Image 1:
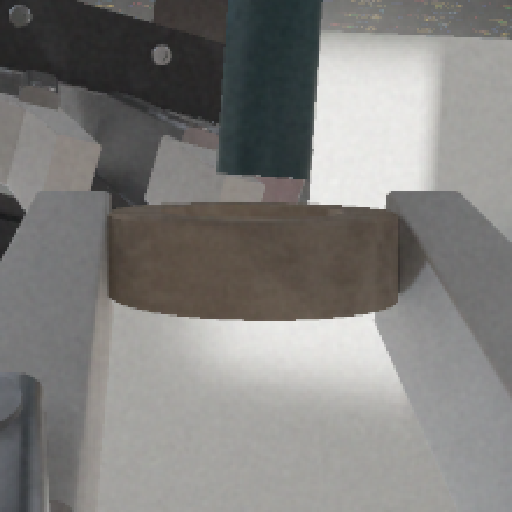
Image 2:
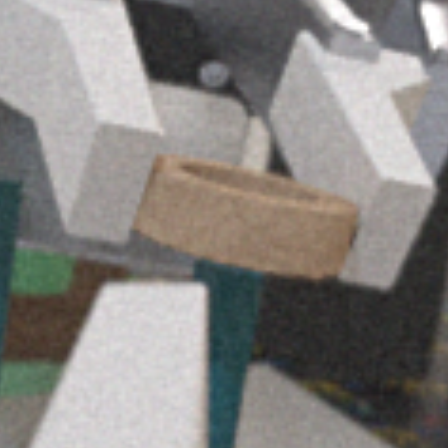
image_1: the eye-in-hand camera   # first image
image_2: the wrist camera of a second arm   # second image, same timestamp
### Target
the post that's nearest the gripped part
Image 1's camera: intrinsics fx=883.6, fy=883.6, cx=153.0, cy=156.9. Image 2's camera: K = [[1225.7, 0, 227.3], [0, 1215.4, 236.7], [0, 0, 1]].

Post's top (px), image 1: [263, 176]
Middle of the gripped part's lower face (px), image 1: [250, 210]
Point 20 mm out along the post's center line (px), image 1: [246, 418]
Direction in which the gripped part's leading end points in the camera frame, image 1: [0.00, -1.00, -0.01]
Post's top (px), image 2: [229, 267]
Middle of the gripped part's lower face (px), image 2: [233, 244]
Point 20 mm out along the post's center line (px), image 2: [258, 87]
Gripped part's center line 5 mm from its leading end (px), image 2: [244, 199]
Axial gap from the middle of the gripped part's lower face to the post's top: 3 mm
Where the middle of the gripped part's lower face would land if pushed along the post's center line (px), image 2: [228, 270]
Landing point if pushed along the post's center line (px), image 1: [253, 175]

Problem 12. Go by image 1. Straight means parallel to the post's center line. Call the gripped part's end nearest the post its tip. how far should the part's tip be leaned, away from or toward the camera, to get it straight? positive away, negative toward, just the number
+1.9°

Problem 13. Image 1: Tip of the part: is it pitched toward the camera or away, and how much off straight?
Toward, 1.9°

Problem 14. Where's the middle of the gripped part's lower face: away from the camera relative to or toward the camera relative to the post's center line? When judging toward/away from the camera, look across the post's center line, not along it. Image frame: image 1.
Away

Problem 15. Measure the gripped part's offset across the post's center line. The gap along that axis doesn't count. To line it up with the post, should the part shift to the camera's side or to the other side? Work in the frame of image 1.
the camera's side

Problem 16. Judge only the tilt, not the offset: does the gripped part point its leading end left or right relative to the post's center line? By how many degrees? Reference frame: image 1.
3.9 deg left

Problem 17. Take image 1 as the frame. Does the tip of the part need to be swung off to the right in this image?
Yes.
